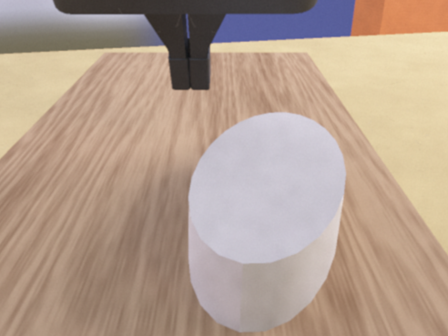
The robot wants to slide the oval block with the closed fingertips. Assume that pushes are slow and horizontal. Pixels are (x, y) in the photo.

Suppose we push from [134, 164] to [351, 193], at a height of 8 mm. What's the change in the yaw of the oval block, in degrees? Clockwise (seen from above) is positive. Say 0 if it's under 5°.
35
